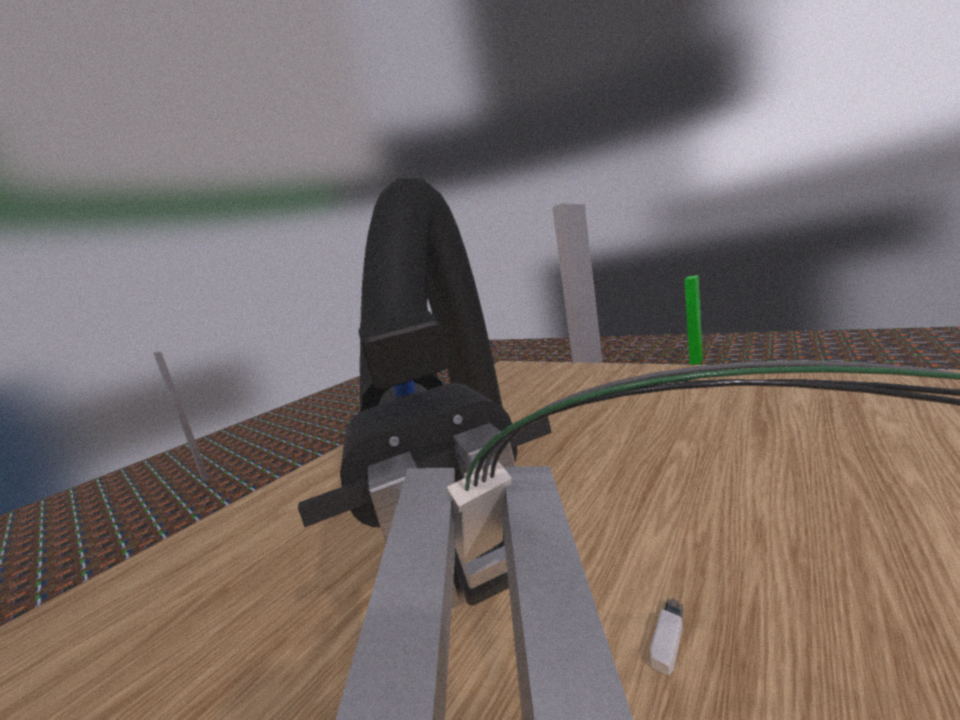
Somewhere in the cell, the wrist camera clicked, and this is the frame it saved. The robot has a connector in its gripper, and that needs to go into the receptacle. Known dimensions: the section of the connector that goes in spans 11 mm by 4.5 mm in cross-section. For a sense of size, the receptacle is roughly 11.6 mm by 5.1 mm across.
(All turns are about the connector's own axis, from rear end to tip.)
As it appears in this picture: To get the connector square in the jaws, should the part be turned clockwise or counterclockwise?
clockwise

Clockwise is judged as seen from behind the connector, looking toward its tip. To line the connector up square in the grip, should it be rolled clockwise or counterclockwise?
clockwise

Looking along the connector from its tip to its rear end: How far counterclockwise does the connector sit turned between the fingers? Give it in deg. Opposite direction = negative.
-30
